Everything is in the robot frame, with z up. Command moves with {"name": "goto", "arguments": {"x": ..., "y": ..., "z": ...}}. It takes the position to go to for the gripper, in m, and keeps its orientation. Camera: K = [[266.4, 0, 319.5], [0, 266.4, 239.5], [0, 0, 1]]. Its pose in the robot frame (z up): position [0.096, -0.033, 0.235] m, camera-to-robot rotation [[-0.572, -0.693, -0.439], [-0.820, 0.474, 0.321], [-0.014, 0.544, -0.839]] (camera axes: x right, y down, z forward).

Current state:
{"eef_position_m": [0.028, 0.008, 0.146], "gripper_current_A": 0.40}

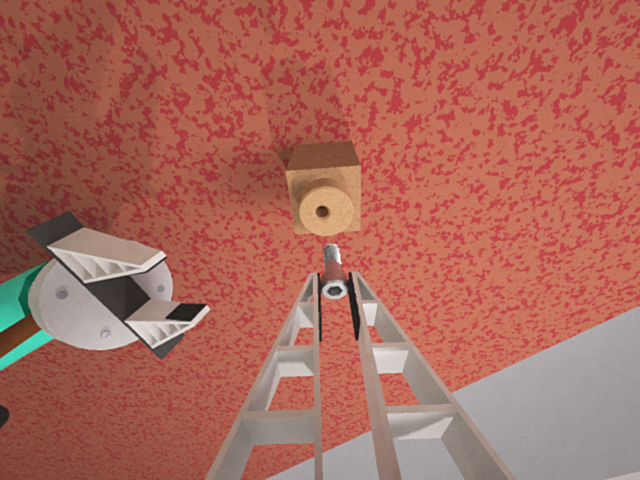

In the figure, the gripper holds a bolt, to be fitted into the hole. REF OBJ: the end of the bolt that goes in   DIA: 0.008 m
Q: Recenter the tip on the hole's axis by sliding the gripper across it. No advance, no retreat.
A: {"name": "goto", "arguments": {"x": 0.031, "y": 0.012, "z": 0.146}}
